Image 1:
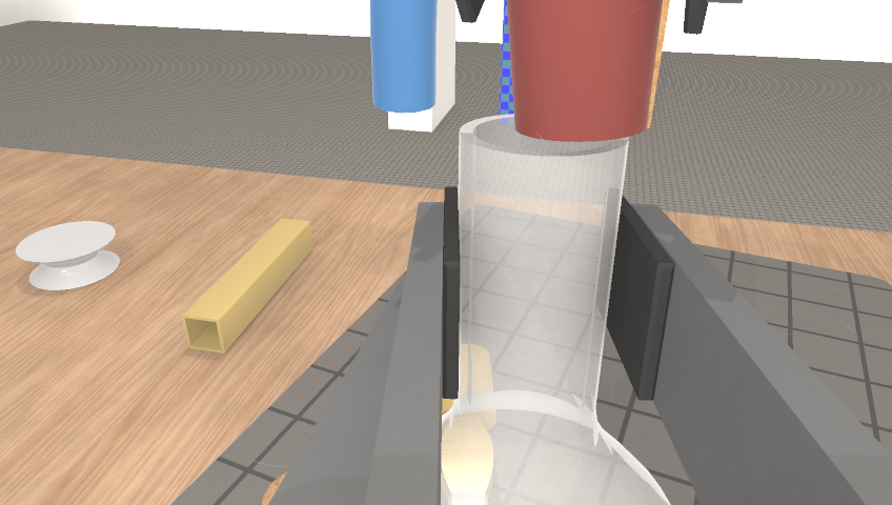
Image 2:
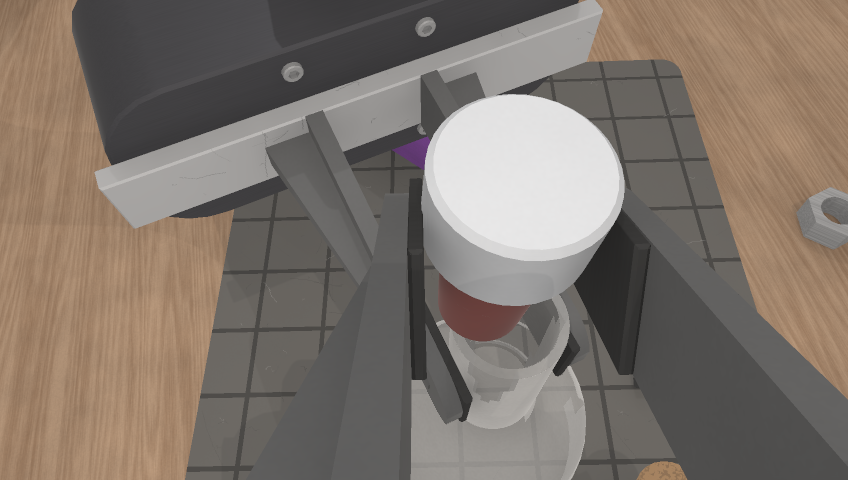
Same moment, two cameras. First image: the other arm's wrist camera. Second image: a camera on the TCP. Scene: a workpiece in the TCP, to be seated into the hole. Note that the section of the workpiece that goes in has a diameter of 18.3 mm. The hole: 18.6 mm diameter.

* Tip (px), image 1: [579, 125]
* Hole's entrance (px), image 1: [543, 132]
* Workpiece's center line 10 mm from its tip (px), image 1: [582, 41]
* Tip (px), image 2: [480, 300]
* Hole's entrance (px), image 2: [510, 320]
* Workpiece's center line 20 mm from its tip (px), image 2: [497, 251]
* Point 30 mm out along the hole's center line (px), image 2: [533, 246]
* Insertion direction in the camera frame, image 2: [0.01, 0.47, 0.88]
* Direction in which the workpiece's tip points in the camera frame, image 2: [-0.05, 0.47, 0.88]
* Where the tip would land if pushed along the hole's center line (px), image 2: [479, 305]
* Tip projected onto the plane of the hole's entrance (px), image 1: [578, 143]

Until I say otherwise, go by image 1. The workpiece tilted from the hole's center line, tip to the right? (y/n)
Yes

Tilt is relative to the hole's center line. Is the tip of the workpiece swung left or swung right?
It's swung right.

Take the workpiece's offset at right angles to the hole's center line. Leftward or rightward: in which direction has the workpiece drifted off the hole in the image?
Rightward

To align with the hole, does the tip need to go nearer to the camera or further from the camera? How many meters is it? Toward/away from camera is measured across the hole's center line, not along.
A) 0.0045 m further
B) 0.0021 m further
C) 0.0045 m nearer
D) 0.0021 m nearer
A

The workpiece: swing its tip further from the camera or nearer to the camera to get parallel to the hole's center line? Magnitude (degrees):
1 degree further

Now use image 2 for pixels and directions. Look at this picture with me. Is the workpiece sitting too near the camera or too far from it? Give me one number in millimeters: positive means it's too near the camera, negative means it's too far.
-1.6 mm

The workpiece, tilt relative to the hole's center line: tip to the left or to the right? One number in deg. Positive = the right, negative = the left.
-4

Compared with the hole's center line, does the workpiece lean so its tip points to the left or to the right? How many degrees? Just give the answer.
4 degrees left
